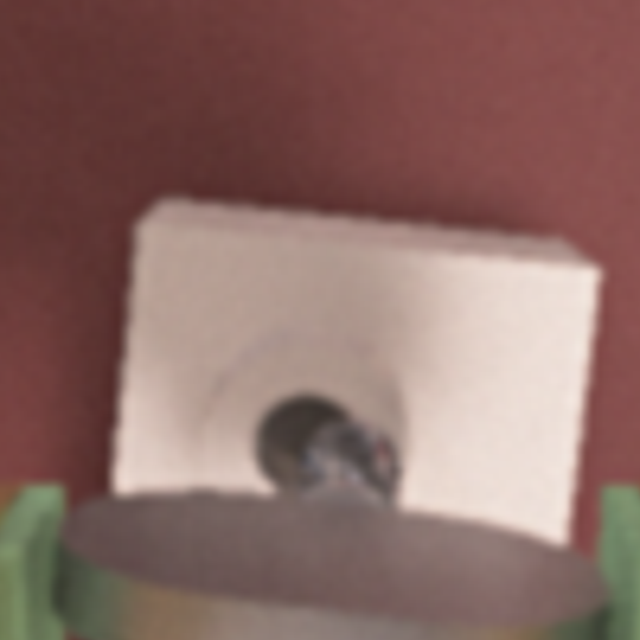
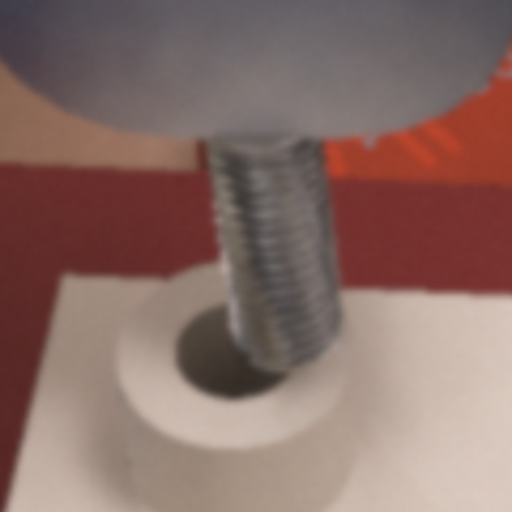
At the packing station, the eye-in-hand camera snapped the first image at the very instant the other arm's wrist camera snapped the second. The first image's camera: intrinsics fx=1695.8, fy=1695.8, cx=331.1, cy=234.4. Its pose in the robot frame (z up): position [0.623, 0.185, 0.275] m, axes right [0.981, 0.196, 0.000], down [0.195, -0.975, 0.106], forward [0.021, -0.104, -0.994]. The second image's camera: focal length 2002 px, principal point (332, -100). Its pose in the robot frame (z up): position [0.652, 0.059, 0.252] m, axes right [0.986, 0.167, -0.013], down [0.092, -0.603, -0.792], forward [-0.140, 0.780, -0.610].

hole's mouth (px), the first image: (307, 447)
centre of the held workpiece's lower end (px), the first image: (354, 465)
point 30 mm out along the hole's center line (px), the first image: (300, 553)
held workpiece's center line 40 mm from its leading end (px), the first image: (324, 622)
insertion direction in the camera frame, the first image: [0.00, -0.11, 0.99]
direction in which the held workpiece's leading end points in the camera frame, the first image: [0.06, -0.09, 0.99]
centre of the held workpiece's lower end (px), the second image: (288, 330)
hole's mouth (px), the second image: (236, 350)
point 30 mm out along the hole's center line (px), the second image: (216, 42)
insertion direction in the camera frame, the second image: [0.01, 0.79, 0.61]
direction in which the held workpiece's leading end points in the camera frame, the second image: [0.07, 0.80, 0.60]
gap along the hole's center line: 3 mm
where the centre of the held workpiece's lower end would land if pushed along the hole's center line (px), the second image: (289, 356)
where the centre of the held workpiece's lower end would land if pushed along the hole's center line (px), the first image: (354, 456)
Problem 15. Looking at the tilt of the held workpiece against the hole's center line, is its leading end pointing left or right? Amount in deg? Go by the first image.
right, 3.3°
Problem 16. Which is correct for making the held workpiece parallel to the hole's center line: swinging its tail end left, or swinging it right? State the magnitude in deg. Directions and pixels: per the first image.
right, 3.3°
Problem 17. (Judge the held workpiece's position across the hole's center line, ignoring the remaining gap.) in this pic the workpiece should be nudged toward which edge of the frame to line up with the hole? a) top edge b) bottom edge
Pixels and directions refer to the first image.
a
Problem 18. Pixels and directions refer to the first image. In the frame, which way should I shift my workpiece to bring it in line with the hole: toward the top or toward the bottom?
top
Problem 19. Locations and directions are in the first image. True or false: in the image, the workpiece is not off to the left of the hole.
True
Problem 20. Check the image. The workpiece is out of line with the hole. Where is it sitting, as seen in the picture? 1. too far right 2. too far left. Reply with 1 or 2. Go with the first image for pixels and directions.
1
